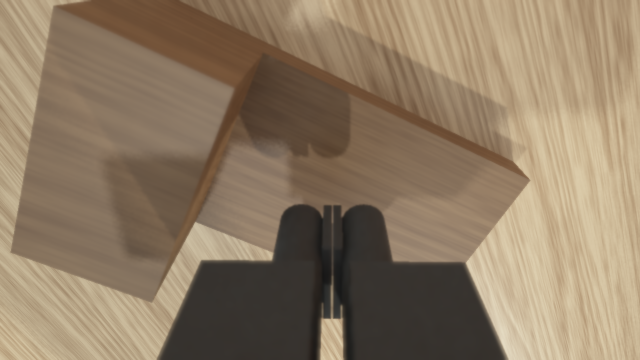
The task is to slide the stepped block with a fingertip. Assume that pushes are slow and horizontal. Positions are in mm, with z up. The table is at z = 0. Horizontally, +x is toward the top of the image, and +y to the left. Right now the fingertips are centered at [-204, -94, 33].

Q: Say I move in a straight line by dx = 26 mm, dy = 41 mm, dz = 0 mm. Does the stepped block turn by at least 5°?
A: No.
